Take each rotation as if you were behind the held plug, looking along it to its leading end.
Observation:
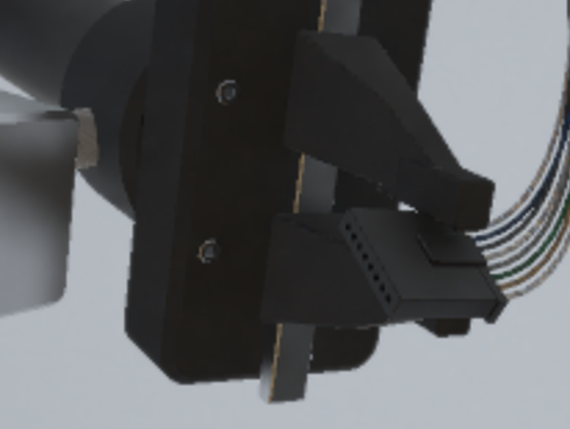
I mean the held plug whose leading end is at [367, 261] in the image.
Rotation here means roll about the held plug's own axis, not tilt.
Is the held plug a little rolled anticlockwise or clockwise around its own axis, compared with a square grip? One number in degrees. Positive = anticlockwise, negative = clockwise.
27

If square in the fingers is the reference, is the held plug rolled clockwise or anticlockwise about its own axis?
Anticlockwise
